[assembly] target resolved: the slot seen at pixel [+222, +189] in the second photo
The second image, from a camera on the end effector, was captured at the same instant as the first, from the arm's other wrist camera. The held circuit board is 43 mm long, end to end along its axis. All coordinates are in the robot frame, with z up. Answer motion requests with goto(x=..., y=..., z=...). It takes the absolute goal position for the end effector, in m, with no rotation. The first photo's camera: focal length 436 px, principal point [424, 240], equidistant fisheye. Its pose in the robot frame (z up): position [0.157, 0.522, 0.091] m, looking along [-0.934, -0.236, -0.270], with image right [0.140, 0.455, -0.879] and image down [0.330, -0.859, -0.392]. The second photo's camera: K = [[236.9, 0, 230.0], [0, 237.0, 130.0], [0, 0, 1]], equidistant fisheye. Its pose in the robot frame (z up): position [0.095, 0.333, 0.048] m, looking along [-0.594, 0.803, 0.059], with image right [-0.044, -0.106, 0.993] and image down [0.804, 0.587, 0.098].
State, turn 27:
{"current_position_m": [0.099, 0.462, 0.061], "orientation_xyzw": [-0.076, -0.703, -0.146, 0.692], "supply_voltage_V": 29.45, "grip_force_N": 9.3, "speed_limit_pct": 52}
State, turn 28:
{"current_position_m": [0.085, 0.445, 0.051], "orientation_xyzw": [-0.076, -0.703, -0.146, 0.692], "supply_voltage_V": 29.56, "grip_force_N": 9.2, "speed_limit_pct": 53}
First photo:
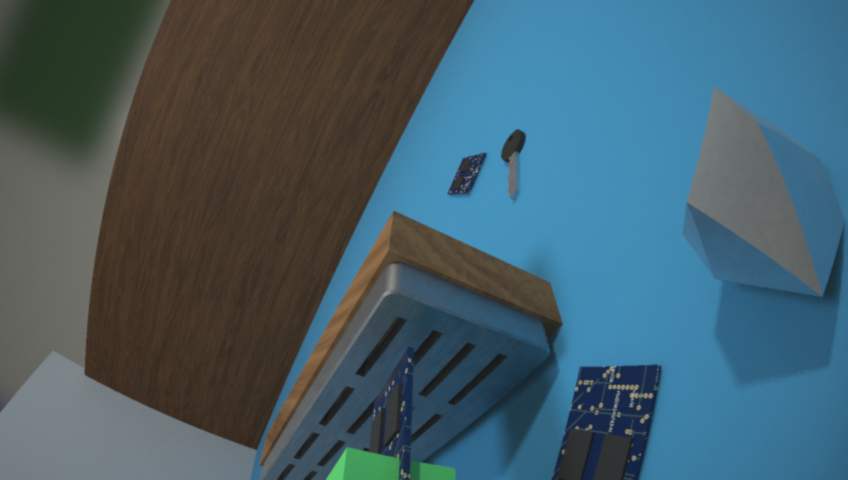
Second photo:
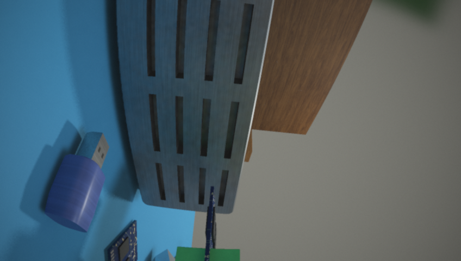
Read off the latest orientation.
[-0.076, -0.703, -0.146, 0.692]
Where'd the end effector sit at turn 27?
[0.099, 0.462, 0.061]
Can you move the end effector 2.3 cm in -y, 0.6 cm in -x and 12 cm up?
goto(x=0.079, y=0.422, z=0.171)
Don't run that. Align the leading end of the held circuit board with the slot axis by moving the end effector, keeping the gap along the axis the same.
goto(x=0.085, y=0.444, z=0.055)
